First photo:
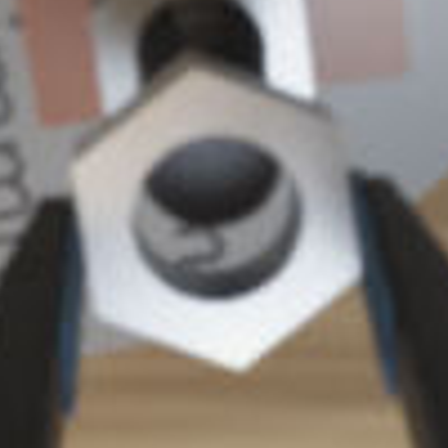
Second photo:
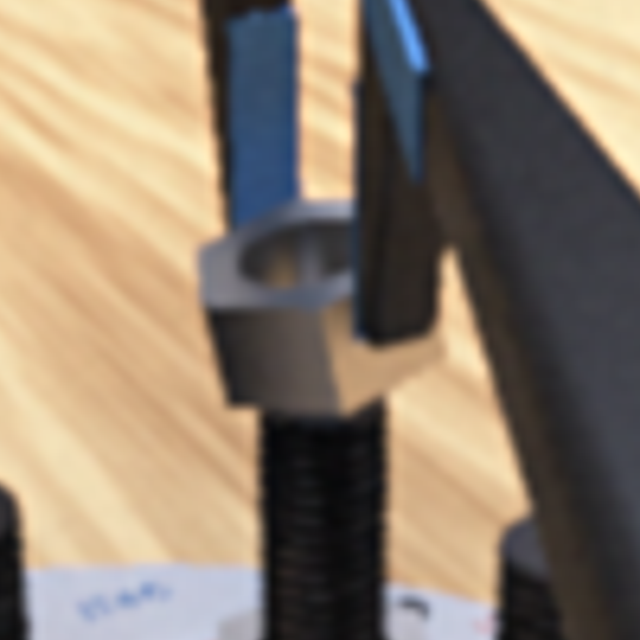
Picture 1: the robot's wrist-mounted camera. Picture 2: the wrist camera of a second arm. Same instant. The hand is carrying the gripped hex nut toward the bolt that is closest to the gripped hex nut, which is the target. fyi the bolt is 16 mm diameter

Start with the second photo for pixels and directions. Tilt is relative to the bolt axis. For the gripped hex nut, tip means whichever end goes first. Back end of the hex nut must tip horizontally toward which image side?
Right
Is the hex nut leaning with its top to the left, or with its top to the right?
Top to the left
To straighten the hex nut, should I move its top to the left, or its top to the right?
Top to the right
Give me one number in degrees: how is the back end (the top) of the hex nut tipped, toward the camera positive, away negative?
+4.0°
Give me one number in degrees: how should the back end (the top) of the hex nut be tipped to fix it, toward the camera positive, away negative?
-4.0°
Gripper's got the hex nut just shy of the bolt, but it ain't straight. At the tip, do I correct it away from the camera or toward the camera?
Toward
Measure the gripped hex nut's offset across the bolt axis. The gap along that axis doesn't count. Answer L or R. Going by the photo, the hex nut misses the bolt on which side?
R
